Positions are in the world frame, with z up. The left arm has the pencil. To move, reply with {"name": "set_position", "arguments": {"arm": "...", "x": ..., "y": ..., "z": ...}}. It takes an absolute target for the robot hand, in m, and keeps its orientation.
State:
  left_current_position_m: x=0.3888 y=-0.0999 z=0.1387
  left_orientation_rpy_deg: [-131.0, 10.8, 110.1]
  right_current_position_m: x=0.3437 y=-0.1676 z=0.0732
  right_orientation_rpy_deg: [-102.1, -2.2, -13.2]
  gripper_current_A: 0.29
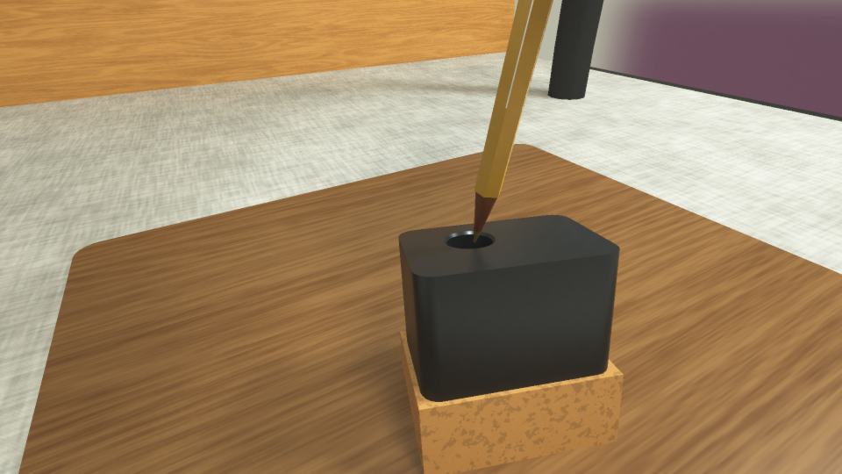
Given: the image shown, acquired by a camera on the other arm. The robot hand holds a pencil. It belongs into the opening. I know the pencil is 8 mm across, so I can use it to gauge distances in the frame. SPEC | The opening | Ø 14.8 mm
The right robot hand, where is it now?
x=0.3437 y=-0.1676 z=0.0732
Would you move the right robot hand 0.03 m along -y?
{"name": "set_position", "arguments": {"arm": "right", "x": 0.3437, "y": -0.1976, "z": 0.0732}}
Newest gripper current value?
0.29 A
